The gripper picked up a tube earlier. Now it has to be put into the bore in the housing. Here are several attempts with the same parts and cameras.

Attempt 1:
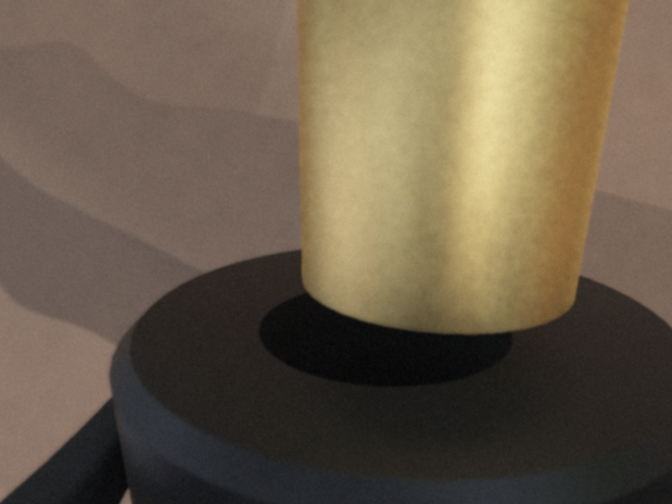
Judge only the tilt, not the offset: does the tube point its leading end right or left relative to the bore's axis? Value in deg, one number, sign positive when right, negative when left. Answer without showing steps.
-1
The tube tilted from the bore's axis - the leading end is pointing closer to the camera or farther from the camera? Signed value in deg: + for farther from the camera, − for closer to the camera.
0
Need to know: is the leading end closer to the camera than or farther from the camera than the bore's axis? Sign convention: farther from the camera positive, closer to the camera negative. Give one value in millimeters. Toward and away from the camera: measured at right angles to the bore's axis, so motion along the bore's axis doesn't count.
-2.7
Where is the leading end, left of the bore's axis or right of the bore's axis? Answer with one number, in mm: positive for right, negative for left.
5.6
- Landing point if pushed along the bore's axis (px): (433, 336)
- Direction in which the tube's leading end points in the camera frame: [-0.05, 0.91, 0.40]

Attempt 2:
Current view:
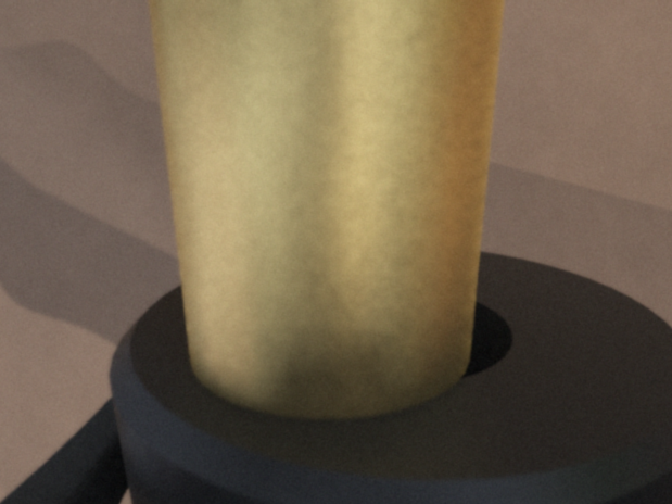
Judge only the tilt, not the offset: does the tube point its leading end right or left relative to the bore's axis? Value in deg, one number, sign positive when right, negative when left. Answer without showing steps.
0
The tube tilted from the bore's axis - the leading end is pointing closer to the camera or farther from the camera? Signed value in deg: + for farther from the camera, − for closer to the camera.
0
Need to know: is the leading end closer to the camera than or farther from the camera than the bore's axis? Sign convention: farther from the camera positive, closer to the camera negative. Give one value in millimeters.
-6.1
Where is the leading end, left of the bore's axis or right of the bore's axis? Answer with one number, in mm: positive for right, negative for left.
-6.1
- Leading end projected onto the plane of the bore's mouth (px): (334, 346)
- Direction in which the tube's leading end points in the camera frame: [-0.05, 0.92, 0.40]

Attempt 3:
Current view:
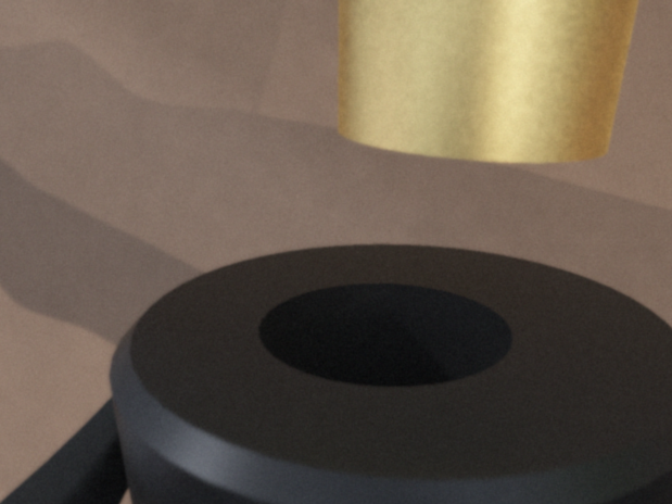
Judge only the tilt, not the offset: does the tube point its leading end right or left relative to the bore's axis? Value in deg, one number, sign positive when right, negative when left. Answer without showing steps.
-1
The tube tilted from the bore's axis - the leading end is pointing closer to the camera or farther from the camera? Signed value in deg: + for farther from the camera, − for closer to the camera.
2
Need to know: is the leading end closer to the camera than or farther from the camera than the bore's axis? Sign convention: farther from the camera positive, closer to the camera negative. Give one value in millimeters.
4.6
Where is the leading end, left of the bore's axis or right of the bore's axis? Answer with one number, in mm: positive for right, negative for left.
8.4
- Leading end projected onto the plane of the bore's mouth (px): (455, 314)
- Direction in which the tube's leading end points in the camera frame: [-0.06, 0.90, 0.44]

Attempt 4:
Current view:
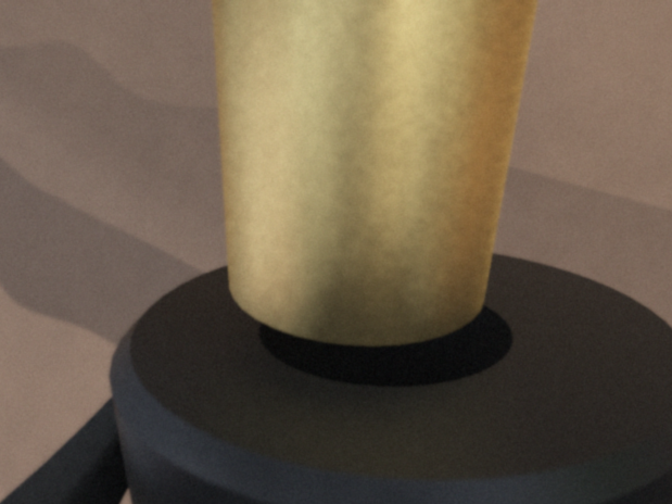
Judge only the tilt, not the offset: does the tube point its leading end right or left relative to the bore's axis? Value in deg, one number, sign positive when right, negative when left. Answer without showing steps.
-3
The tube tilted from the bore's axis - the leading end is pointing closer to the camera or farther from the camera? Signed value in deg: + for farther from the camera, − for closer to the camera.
6
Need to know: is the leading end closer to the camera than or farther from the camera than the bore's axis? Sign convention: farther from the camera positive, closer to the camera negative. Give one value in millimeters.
1.4
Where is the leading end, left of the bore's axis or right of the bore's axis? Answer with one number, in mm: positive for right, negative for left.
-3.4
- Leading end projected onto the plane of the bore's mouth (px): (359, 319)
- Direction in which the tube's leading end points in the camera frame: [-0.10, 0.87, 0.49]

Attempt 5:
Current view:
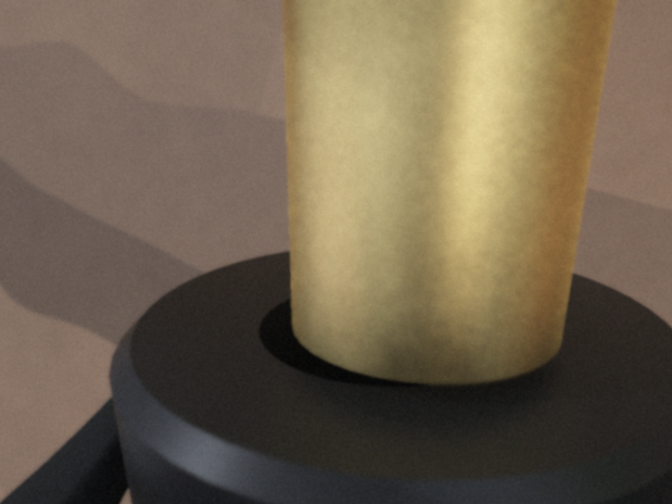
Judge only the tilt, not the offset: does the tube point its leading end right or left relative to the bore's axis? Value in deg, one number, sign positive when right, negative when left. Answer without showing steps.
0
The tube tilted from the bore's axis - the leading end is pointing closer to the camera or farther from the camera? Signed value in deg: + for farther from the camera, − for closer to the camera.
-1
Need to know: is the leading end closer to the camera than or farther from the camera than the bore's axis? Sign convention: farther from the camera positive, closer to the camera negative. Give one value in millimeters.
-3.9
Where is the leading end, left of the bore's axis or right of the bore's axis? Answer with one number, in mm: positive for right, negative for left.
4.6
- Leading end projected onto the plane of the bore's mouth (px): (425, 340)
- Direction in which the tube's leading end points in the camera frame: [-0.05, 0.92, 0.38]
